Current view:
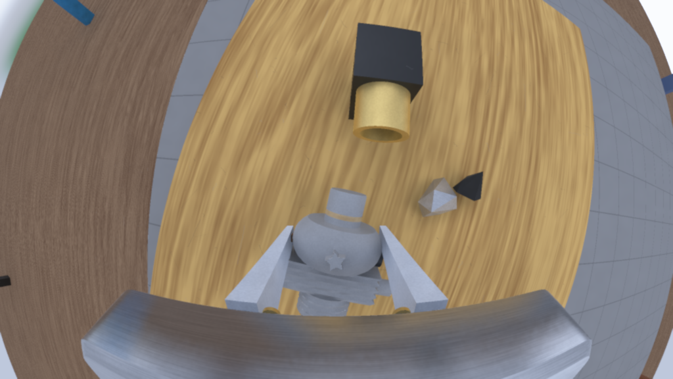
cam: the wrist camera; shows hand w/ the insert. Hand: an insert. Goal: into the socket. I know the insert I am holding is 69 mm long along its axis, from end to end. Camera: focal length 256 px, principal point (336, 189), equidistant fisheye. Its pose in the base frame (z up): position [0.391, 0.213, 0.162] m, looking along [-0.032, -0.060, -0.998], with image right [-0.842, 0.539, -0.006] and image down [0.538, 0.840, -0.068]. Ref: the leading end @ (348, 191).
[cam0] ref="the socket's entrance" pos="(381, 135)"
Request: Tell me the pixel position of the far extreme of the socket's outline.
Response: (379, 140)
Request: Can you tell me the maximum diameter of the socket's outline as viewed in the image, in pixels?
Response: 42 px
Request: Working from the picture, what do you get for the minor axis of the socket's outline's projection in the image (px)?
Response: 12 px
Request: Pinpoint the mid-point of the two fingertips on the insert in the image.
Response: (336, 232)
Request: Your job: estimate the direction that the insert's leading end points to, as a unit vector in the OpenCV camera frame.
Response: [0.21, -0.97, -0.09]
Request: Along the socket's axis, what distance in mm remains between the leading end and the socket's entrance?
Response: 28 mm
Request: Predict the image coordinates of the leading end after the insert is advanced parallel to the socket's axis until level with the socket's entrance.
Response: (353, 136)
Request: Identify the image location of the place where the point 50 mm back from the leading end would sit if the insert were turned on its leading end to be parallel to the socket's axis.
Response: (339, 290)
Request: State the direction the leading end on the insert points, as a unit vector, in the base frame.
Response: [-0.70, -0.70, 0.16]
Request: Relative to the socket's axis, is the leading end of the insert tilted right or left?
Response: right
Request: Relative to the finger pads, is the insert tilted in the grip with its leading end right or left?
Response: right
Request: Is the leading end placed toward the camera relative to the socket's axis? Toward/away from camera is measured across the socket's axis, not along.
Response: no
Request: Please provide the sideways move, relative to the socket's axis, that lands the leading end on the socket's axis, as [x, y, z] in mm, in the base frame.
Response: [-10.0, 7.9, 6.9]
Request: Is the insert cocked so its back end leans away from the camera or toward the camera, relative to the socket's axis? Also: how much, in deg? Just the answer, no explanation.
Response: away, 8°
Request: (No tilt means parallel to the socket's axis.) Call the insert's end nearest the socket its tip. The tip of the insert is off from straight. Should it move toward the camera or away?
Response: away
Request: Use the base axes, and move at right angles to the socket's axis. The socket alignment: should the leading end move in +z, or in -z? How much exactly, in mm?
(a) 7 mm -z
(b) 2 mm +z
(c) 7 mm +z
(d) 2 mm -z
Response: c
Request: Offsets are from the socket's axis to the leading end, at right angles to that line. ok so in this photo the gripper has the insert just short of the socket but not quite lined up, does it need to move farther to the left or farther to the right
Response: farther to the right
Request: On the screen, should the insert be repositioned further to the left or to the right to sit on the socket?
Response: It should be repositioned further to the right.
